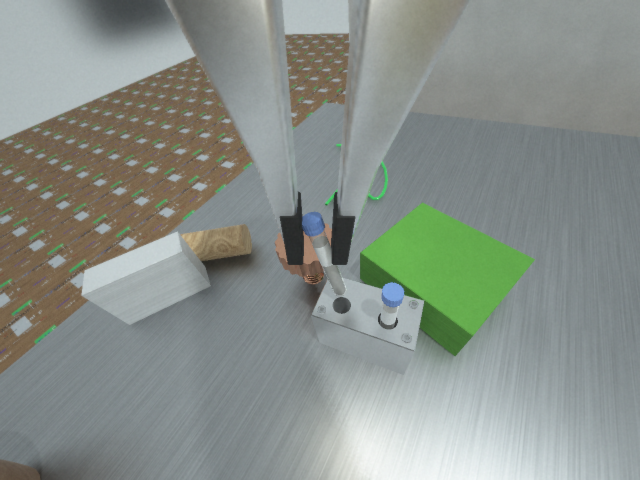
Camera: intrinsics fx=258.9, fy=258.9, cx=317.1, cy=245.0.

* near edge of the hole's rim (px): (342, 313)
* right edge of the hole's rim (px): (350, 304)
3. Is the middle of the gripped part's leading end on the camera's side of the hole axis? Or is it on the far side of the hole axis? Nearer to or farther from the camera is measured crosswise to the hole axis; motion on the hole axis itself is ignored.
far side
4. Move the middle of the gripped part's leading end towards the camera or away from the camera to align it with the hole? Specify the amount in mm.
towards, 5.5 mm
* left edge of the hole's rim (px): (332, 306)
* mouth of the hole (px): (341, 305)
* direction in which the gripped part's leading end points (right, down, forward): [0.30, 0.69, 0.66]
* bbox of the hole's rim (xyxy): [332, 297, 350, 313]
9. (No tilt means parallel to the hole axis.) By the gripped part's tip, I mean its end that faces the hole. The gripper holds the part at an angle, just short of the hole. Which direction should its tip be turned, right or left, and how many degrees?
Left, 10 degrees
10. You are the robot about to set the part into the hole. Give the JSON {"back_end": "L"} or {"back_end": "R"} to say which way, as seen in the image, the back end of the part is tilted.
{"back_end": "L"}
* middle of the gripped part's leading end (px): (340, 291)
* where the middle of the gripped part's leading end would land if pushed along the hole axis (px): (341, 297)
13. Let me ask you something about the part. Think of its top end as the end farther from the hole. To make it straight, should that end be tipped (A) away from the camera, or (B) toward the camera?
B
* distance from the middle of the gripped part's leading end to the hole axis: 5.5 mm
